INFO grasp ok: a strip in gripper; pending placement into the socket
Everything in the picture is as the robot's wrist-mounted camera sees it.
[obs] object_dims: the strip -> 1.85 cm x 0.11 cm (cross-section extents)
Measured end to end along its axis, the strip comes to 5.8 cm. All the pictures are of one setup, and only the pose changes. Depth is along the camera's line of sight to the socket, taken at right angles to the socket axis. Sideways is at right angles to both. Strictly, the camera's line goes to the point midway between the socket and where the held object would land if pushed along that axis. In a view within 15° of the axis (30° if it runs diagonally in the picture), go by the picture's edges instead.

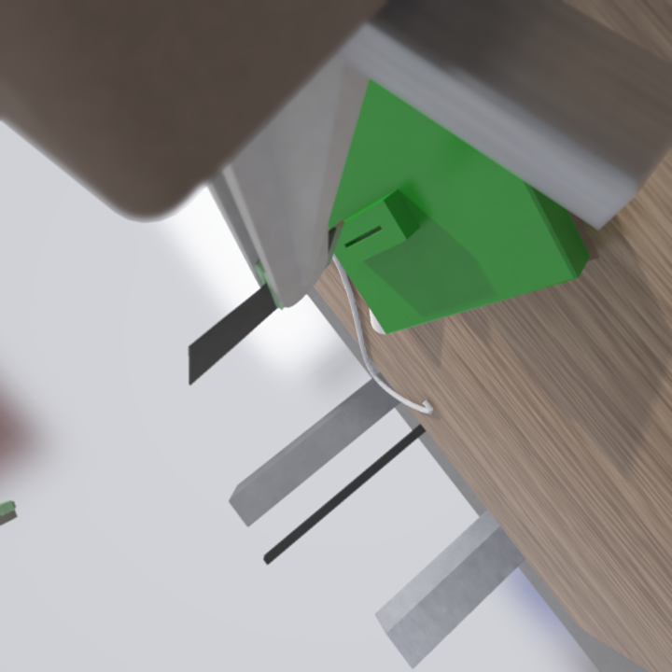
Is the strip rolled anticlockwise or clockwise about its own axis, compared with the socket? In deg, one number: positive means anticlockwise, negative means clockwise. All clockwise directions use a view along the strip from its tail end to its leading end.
+29
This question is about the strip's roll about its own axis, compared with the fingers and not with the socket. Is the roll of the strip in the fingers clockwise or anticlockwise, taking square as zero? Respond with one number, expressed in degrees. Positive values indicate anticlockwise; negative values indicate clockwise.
0
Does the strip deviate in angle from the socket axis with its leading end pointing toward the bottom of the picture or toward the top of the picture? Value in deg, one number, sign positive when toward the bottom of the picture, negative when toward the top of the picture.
-2
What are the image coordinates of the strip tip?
(335, 242)
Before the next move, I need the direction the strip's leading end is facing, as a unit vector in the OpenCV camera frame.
[0.58, -0.60, 0.55]
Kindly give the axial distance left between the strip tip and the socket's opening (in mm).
29 mm

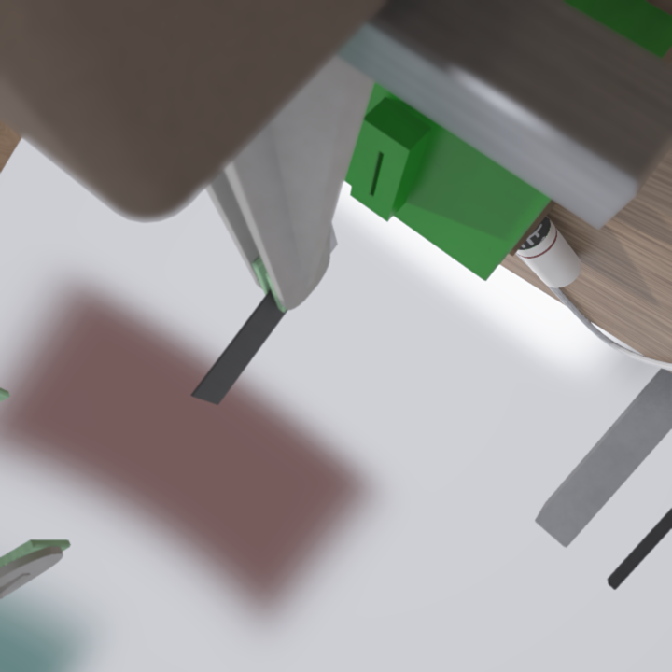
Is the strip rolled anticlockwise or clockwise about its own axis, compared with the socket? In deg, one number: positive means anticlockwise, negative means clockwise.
+5
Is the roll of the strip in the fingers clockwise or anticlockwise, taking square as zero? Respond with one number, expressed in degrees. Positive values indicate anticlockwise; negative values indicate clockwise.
+5
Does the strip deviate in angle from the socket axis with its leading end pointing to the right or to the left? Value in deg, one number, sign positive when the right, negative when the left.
-7
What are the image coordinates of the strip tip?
(332, 229)
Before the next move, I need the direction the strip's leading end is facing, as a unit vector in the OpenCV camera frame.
[0.58, -0.81, 0.14]
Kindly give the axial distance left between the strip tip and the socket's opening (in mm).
21 mm

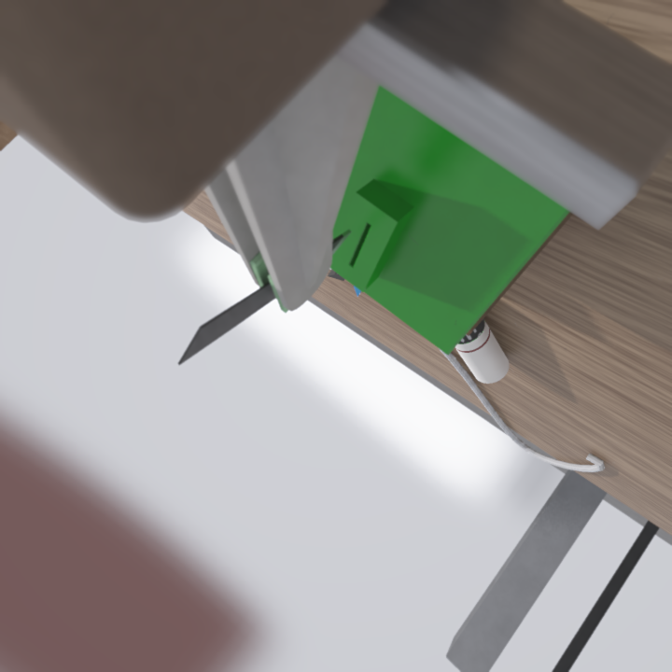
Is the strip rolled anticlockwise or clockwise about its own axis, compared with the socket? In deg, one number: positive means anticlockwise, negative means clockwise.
-12
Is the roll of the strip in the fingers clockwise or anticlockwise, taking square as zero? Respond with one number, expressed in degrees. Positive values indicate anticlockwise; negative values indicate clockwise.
-13
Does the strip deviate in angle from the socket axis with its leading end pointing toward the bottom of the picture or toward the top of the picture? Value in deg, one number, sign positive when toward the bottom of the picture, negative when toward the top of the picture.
+4
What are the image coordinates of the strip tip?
(334, 249)
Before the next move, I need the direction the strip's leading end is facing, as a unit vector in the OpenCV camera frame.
[0.56, -0.49, 0.67]
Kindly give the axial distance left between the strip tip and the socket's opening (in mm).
10 mm

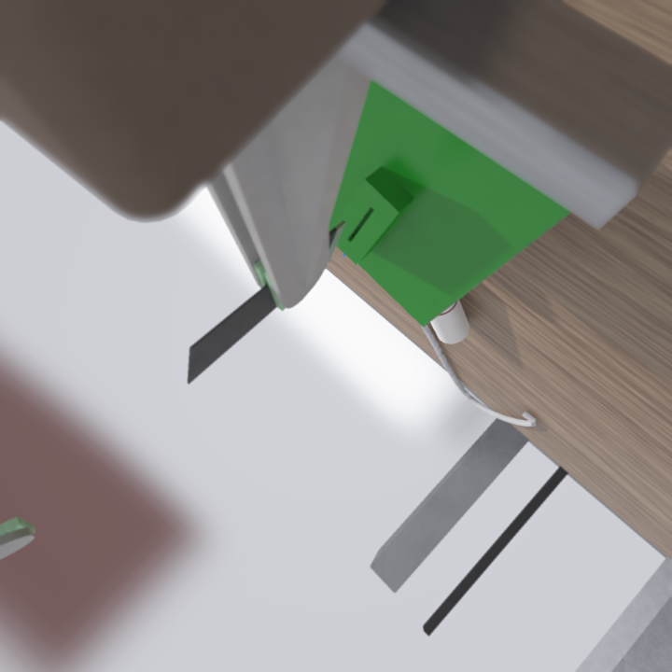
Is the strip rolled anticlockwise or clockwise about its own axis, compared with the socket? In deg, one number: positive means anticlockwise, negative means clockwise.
+9
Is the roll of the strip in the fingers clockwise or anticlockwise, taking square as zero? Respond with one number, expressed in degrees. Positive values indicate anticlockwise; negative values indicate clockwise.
-3
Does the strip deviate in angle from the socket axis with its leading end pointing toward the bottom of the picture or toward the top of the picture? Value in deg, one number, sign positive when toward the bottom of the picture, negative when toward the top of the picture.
0
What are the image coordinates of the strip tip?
(335, 242)
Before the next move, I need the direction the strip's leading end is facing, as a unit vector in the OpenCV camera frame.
[0.58, -0.60, 0.55]
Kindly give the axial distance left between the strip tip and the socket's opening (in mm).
25 mm

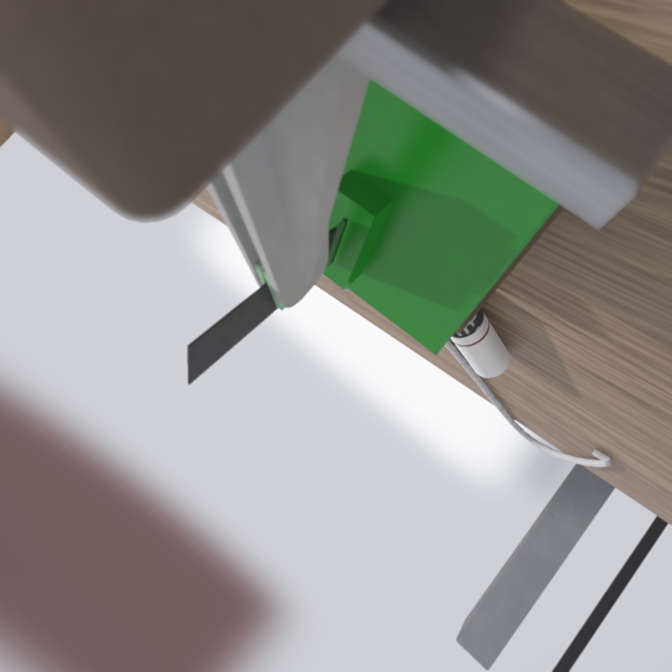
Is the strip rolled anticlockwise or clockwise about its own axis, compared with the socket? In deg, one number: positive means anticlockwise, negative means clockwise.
0
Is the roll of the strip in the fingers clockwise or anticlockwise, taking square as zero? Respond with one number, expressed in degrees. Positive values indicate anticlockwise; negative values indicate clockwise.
0
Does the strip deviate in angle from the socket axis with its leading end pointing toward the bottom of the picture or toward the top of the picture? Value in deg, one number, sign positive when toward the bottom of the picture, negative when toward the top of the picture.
0
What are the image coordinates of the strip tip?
(336, 243)
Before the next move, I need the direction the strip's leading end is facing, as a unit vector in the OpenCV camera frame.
[0.59, -0.59, 0.55]
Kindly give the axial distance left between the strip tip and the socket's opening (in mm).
1 mm

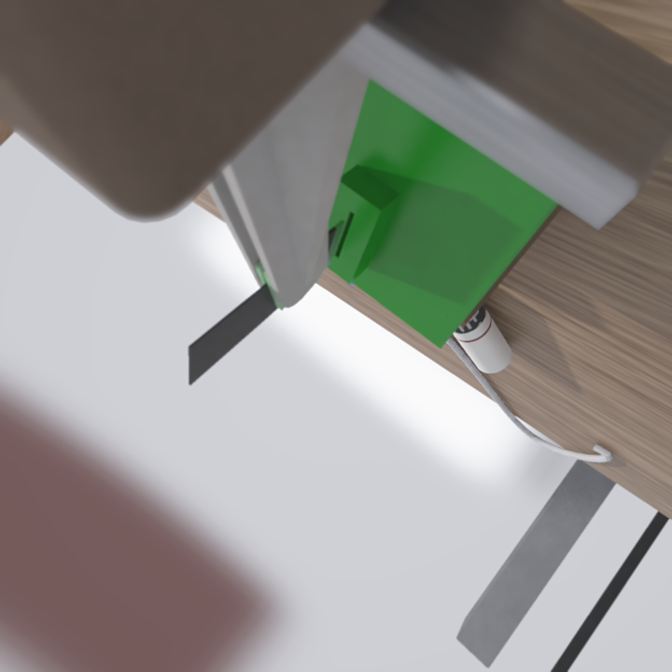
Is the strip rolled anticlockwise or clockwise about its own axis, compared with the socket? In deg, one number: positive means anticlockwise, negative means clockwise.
0
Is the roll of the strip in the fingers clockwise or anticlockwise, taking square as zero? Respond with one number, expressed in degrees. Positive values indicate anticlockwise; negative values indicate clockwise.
0
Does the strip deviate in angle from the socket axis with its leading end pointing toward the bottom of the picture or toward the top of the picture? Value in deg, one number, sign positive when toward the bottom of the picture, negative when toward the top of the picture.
0
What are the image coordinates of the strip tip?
(335, 242)
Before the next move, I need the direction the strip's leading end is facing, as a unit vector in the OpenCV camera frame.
[0.58, -0.60, 0.55]
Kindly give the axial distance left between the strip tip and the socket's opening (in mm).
4 mm

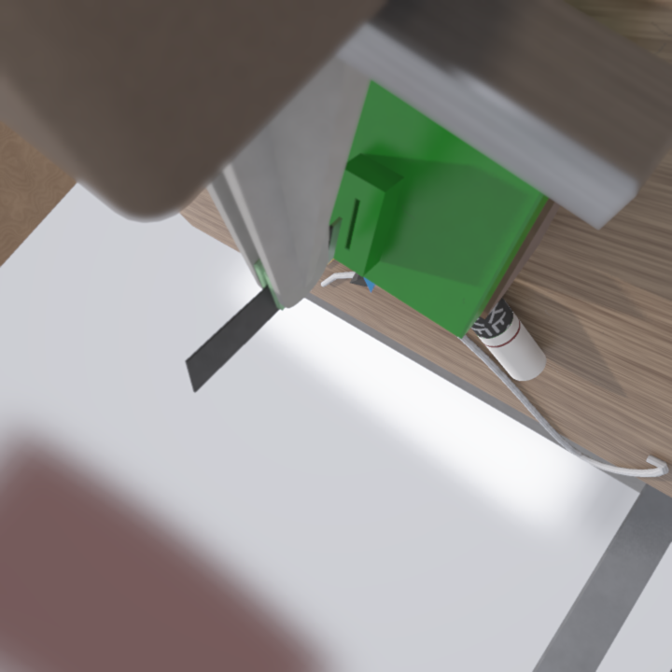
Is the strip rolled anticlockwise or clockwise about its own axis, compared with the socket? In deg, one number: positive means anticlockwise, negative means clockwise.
-6
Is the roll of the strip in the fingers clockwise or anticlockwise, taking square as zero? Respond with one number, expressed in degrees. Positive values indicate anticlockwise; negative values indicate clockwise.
+2
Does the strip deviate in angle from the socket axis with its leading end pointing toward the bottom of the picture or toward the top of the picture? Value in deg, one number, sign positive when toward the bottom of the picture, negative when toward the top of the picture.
-4
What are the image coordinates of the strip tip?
(336, 238)
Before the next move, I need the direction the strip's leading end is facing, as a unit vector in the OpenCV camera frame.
[0.60, -0.66, 0.45]
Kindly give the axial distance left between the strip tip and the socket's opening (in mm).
8 mm

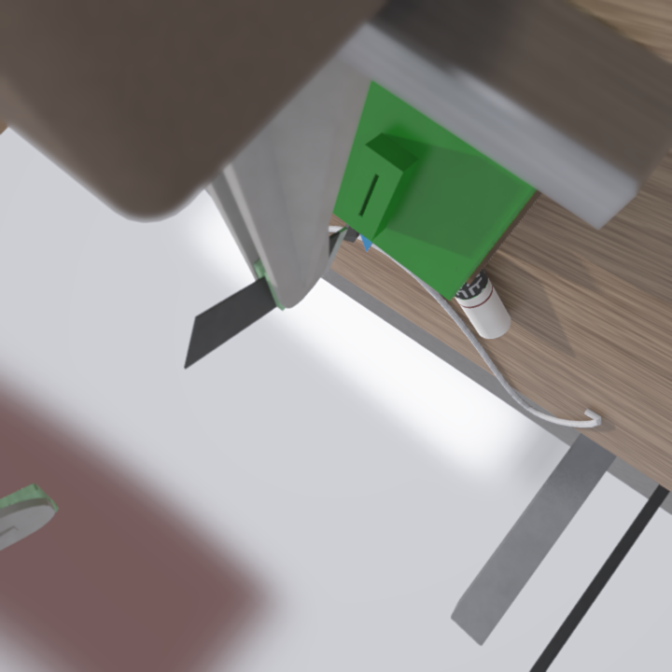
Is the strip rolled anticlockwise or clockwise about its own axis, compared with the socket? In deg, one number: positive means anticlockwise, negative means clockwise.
+1
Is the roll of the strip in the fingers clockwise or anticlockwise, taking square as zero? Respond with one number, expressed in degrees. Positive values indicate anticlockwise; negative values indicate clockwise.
0
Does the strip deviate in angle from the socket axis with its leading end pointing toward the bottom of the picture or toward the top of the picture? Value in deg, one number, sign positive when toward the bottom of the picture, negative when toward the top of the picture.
+6
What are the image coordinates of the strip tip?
(335, 251)
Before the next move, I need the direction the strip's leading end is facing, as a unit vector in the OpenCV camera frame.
[0.56, -0.47, 0.69]
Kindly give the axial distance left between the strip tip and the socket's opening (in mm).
31 mm
